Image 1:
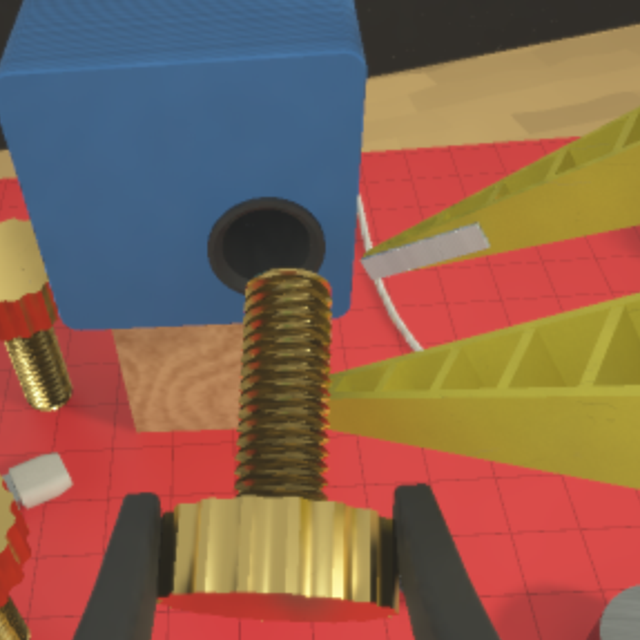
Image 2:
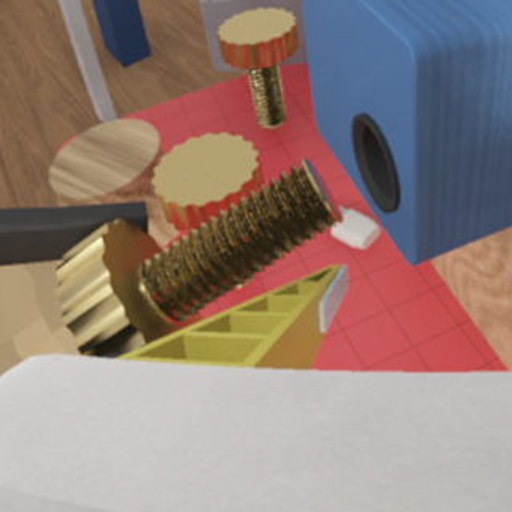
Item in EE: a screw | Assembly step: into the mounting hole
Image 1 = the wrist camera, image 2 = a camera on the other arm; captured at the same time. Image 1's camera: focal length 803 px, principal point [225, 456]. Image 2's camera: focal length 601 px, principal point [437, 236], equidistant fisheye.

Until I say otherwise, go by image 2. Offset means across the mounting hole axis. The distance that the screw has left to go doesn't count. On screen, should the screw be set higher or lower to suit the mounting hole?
higher
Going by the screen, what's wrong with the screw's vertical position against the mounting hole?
It's low
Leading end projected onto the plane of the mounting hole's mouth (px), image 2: [379, 170]
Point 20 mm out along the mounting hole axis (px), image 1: [268, 309]
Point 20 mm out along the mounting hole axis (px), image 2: [302, 188]
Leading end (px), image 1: [288, 288]
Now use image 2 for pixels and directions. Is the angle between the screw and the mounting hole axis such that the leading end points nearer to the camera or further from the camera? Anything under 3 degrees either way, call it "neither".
Nearer
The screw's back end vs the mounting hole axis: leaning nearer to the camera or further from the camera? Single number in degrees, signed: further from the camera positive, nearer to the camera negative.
18
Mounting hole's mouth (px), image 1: [266, 252]
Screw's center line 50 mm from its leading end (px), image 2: [170, 287]
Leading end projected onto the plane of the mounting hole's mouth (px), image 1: [286, 246]
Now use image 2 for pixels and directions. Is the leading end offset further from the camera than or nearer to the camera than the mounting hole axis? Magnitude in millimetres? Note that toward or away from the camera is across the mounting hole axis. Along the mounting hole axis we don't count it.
Nearer, 5 mm
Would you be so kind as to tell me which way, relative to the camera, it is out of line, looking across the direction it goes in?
Toward the camera
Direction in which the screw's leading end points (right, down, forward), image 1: [0.06, -0.95, 0.29]
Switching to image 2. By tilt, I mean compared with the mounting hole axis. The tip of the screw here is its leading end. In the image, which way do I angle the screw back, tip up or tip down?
Tip down
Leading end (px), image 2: [325, 189]
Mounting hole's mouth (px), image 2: [371, 164]
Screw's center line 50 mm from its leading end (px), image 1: [279, 506]
